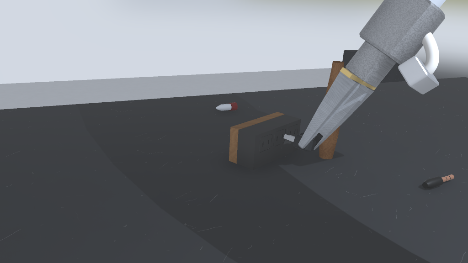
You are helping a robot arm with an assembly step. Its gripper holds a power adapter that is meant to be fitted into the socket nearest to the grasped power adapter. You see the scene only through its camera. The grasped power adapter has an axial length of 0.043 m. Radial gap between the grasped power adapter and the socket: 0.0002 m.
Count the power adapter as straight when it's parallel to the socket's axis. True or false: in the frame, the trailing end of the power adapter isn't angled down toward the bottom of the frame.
False
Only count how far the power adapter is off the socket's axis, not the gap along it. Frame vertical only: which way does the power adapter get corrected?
Toward the bottom
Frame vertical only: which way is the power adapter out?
Toward the top
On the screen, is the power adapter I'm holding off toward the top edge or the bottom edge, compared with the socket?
top
